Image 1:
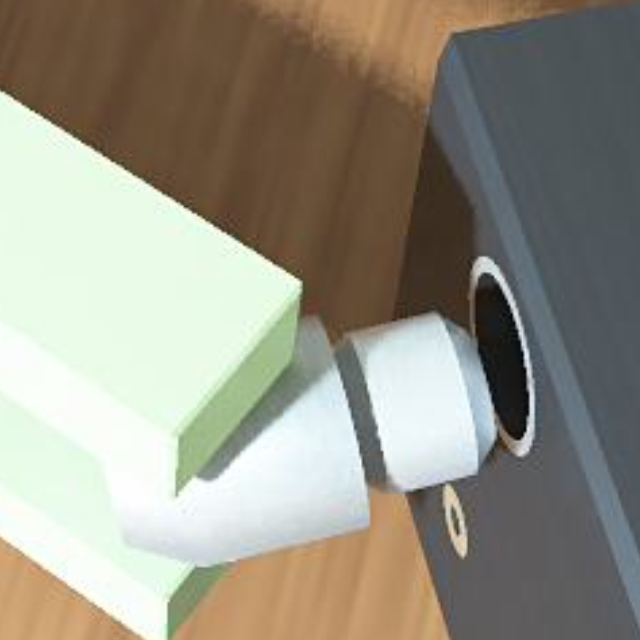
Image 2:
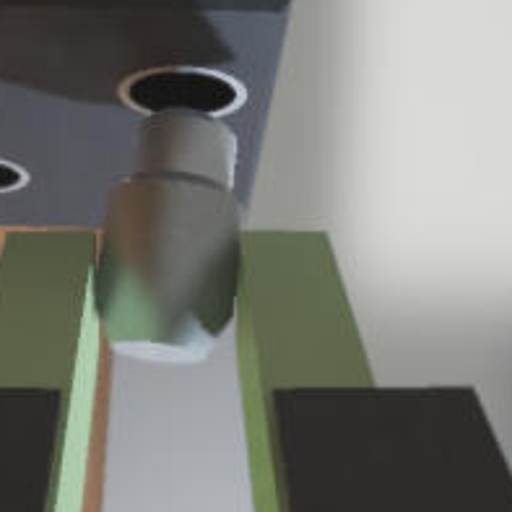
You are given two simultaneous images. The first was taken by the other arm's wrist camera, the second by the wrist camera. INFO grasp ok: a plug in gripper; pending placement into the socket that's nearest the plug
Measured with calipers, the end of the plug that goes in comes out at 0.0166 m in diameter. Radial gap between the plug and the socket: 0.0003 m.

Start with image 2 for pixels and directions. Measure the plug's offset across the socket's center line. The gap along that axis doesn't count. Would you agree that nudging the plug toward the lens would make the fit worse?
No
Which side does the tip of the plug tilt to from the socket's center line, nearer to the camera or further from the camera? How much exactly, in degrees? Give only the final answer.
0 degrees
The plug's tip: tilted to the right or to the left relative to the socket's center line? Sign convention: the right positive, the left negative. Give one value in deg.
6
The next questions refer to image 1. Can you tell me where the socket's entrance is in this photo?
[501, 356]
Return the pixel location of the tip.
[478, 387]
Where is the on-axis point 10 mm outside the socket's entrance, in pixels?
[405, 375]
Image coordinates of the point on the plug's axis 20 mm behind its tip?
[282, 435]
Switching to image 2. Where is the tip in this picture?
[187, 122]
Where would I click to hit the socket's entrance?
[182, 94]
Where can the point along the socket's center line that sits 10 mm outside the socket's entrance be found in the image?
[180, 152]
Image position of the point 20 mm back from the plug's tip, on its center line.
[171, 240]
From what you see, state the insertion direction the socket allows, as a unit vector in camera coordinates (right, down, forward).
[0.03, -0.97, 0.25]
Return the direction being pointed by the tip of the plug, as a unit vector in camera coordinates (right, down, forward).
[0.12, -0.96, 0.24]
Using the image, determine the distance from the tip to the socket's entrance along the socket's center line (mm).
3.5 mm
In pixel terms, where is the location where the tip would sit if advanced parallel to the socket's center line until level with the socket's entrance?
[187, 102]
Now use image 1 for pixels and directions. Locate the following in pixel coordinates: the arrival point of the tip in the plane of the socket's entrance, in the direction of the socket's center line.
[512, 380]
